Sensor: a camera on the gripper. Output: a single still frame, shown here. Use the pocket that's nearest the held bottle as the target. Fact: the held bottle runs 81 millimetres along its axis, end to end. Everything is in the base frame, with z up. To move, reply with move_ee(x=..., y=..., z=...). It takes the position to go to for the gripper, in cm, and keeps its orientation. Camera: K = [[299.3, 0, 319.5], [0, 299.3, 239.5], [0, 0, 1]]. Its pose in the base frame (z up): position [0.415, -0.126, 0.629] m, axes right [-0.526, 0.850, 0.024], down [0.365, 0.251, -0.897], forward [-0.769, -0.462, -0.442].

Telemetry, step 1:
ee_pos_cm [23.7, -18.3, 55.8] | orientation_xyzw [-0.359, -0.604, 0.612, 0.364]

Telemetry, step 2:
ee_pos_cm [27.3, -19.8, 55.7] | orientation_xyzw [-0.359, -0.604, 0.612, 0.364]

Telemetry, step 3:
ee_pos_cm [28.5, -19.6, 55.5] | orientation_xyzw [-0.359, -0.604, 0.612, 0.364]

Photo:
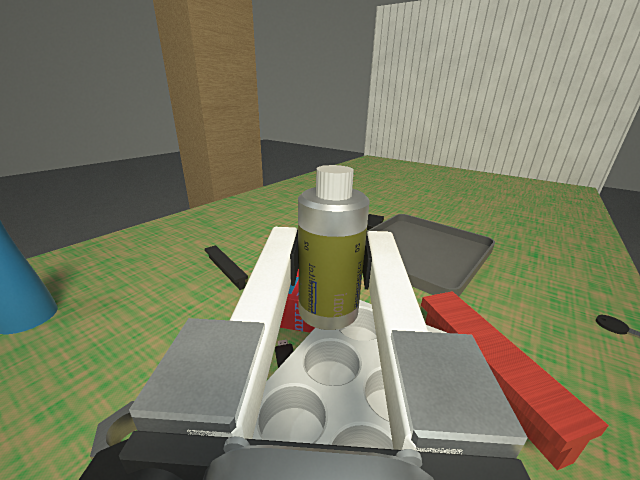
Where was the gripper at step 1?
[23.7, -18.3, 55.8]
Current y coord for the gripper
-19.6 cm
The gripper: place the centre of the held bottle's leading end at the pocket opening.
move_ee(x=27.1, y=-19.9, z=50.2)
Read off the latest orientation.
[-0.359, -0.604, 0.612, 0.364]
